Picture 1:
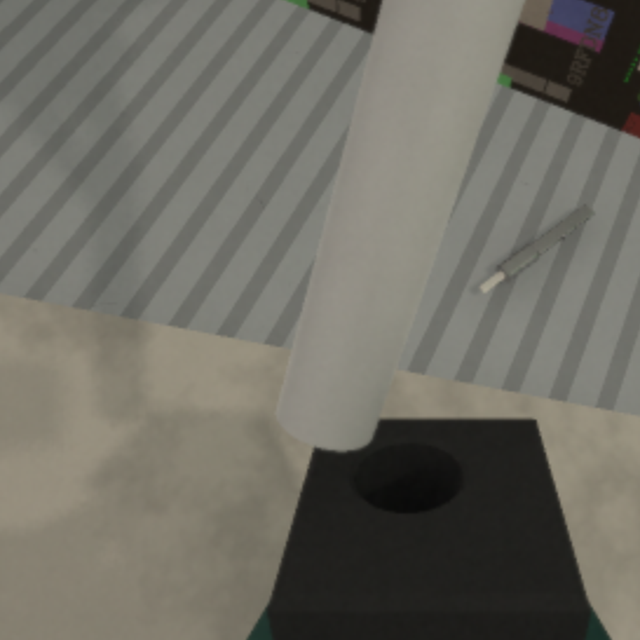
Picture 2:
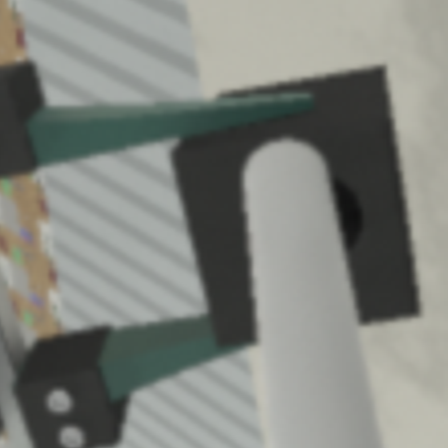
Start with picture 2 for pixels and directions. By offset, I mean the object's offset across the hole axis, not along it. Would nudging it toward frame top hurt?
Yes
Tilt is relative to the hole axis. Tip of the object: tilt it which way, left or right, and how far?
8° to the right
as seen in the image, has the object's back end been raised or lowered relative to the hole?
it's been lowered.
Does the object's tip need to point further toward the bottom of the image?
Yes
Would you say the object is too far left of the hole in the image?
Yes
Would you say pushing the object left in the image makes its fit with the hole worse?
Yes
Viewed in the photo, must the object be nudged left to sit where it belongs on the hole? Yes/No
No
